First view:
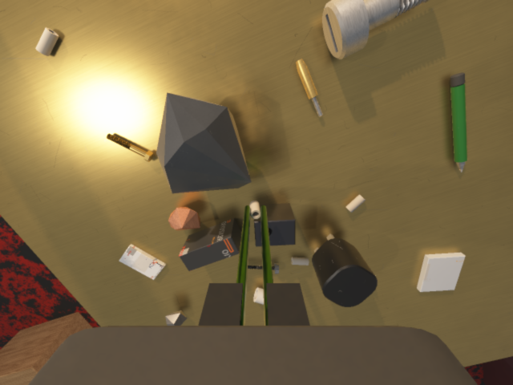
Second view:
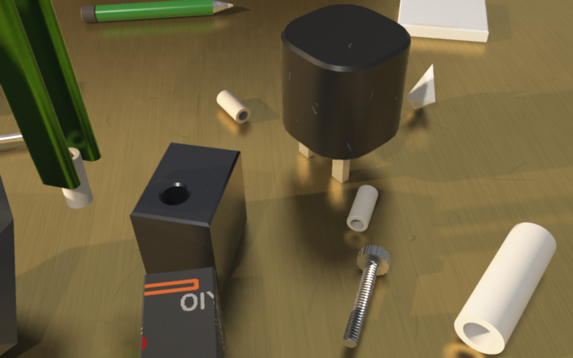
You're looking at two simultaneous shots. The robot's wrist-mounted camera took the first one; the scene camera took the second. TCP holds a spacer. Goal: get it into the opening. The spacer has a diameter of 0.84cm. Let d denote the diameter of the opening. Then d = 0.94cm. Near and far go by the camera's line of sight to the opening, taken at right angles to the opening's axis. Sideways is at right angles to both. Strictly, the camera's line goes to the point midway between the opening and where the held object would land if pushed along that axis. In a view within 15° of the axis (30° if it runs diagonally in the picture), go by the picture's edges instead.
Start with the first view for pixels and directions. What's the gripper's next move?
Swing the spacer's rear end 4° to the left, pivoting on its tip. Move the spacer 10.1 mm to the right and 29.5 mm further from the camera. Then guide it straight in.

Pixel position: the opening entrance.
(266, 232)

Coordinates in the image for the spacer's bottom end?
(254, 204)

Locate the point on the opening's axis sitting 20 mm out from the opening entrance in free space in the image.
(268, 245)

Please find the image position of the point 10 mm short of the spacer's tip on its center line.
(255, 209)

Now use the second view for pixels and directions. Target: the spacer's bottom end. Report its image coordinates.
(79, 199)

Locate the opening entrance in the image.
(174, 193)

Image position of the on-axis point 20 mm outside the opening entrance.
(165, 148)

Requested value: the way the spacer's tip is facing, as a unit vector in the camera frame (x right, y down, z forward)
[0.01, 0.77, 0.64]

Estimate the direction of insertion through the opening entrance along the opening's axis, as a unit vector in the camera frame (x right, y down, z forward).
[0.02, 0.73, 0.68]

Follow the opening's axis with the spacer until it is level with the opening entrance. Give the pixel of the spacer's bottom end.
(80, 202)

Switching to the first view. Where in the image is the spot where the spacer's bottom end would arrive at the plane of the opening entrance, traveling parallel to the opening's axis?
(254, 204)
